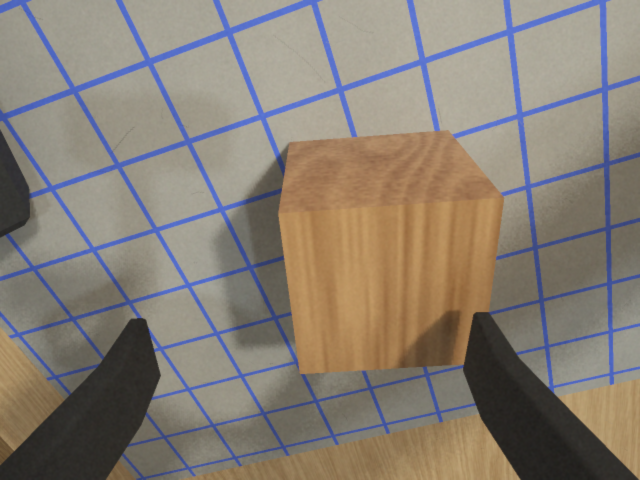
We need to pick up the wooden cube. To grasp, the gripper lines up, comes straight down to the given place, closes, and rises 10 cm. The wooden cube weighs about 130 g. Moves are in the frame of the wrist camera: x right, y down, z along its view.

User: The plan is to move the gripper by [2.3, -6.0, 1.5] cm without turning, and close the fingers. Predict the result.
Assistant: It's held firmly, and lifts cleanly.
